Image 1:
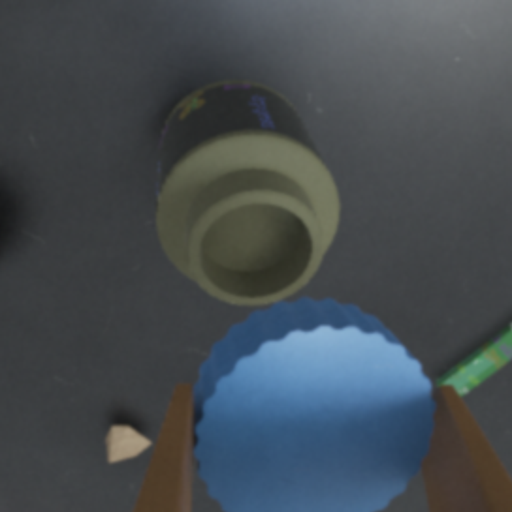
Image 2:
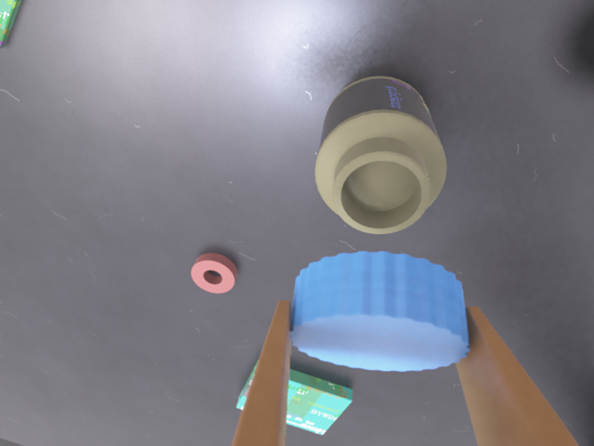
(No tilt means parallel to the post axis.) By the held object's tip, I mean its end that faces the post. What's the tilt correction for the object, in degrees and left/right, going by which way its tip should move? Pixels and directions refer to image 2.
3.2° left
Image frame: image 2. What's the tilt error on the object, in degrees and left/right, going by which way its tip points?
3.2° right
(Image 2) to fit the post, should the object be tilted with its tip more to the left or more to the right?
left
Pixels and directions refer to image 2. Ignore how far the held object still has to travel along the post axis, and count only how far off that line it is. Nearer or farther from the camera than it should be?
nearer
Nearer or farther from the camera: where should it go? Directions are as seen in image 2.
farther
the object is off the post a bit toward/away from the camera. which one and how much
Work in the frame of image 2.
toward, 2 mm
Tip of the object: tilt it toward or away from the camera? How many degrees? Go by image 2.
Away, 20.3°
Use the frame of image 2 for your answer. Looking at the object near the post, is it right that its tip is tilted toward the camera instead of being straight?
Yes
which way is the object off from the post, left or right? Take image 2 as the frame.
left
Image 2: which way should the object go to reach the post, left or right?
right
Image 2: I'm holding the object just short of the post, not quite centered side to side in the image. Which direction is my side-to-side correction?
Rightward.
